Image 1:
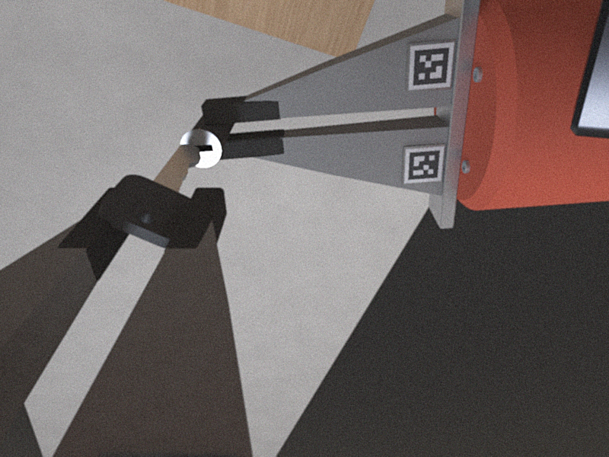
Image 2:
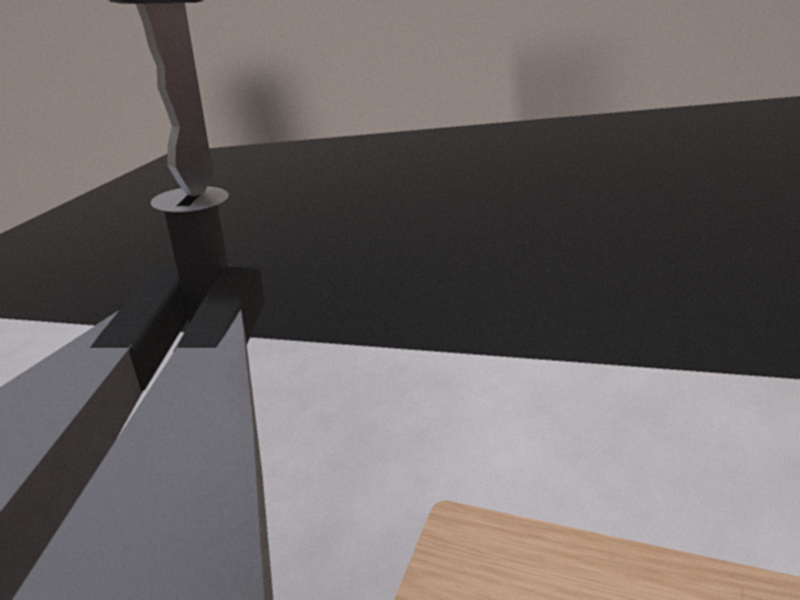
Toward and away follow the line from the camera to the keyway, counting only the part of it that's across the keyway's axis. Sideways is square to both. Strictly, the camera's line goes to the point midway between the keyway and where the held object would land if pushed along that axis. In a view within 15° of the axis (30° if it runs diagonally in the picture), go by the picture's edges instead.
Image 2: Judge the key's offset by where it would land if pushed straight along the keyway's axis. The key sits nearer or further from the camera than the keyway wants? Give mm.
Further, 2.3 mm.
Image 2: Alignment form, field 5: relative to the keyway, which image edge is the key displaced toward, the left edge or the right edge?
Right edge
